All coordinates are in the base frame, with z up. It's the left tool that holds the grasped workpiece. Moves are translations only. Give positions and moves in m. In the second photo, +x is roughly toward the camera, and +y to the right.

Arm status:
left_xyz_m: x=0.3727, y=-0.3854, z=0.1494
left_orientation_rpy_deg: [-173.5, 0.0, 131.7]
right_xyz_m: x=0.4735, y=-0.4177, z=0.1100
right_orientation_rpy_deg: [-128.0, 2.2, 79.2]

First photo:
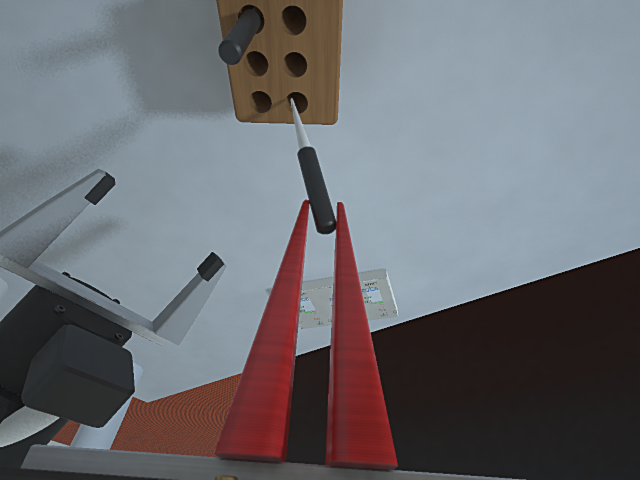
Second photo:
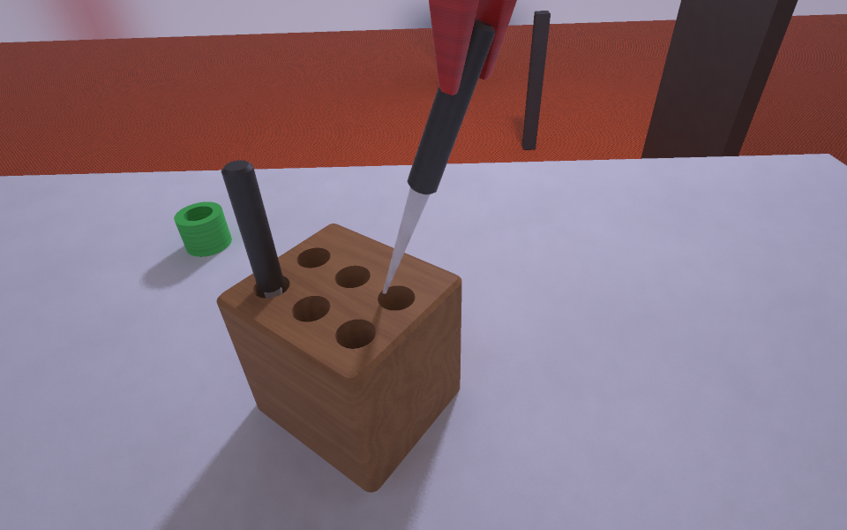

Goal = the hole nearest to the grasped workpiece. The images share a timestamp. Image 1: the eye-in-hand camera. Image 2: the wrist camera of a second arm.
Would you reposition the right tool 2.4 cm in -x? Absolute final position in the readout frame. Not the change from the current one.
x=0.4495, y=-0.4177, z=0.1100
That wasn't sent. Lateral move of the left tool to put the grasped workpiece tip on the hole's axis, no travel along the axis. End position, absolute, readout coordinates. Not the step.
x=0.3732, y=-0.3819, z=0.1494
